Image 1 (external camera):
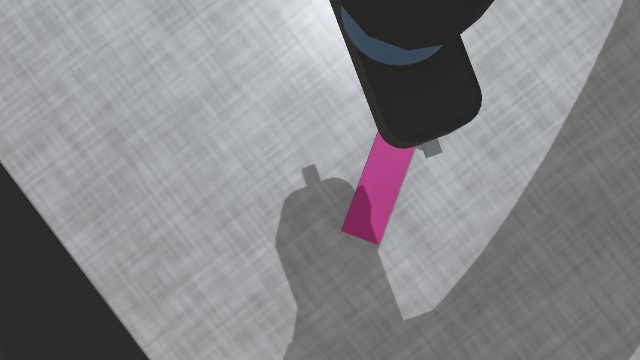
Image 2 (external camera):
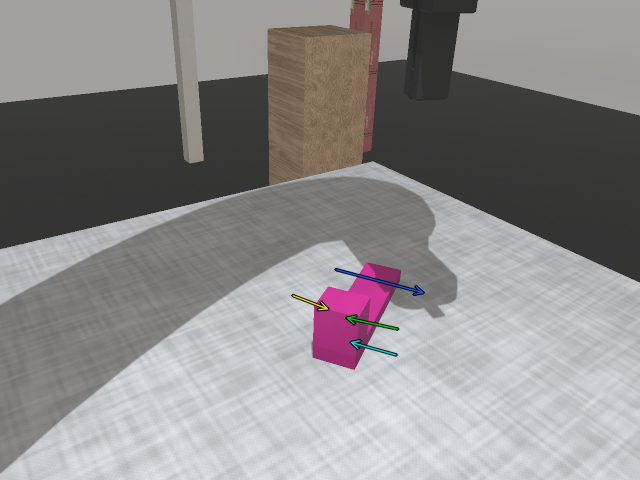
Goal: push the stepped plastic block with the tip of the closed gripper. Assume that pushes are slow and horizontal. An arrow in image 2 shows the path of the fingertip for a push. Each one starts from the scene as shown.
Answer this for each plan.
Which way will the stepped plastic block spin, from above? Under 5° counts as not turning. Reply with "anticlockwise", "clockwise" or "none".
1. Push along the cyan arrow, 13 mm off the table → clockwise
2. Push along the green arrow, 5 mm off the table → anticlockwise
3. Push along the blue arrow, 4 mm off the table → clockwise
